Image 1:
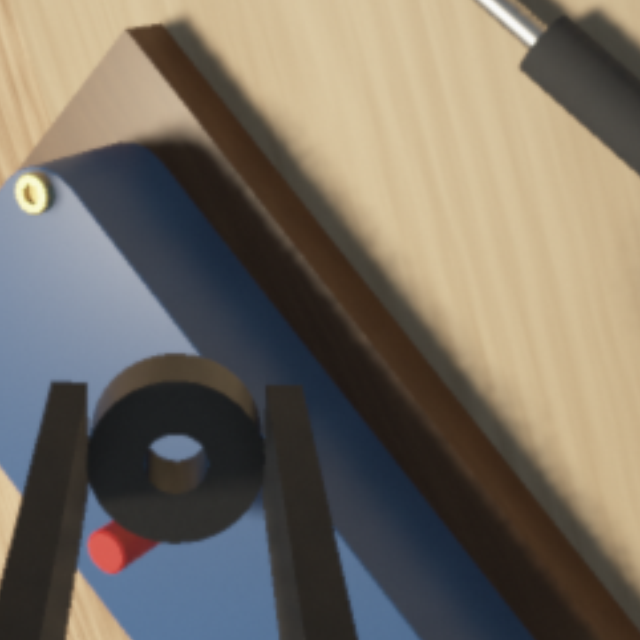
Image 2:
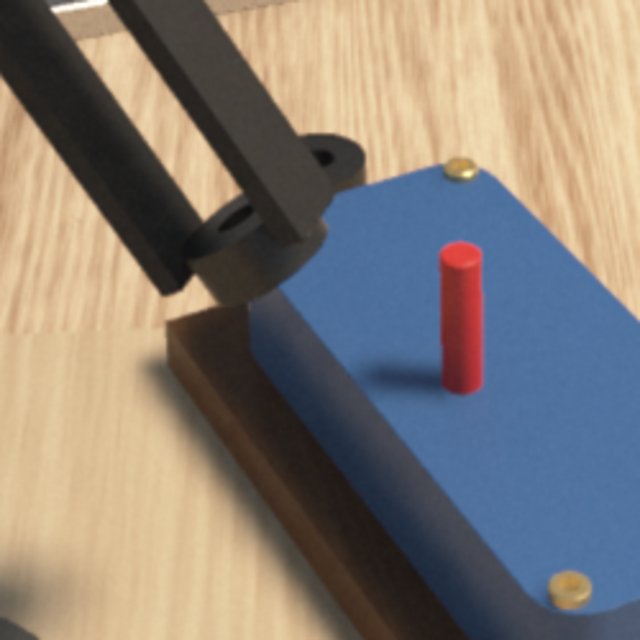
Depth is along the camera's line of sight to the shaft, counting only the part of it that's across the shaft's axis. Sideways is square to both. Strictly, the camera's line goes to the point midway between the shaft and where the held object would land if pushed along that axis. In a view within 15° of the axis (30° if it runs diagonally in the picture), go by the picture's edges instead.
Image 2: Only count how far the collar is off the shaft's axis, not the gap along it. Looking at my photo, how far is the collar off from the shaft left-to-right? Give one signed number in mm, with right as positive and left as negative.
-29.2 mm
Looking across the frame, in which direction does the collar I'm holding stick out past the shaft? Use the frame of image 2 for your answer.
To the left.
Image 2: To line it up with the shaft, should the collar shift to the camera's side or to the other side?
the other side
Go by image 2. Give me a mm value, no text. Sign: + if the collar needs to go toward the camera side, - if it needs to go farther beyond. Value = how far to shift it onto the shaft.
-18.4
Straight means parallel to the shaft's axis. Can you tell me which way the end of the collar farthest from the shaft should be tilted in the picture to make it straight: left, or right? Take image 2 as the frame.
Right
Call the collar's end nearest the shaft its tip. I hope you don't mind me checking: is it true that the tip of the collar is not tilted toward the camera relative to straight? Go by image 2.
No
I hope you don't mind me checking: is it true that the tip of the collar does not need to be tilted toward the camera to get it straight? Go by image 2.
Yes
